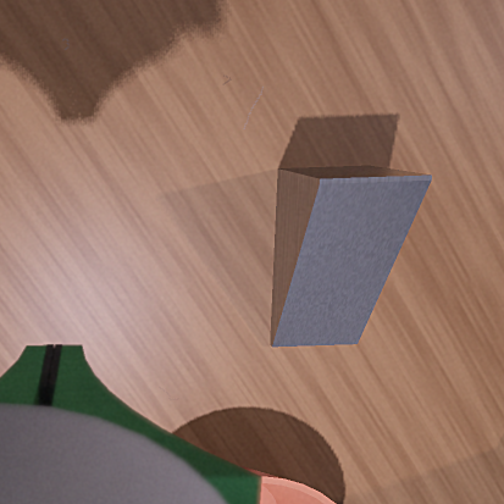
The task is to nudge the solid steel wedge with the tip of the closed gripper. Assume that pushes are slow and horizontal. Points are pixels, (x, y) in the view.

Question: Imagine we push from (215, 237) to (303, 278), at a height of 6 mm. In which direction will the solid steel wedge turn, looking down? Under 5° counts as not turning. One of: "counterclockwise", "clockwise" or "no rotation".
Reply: counterclockwise
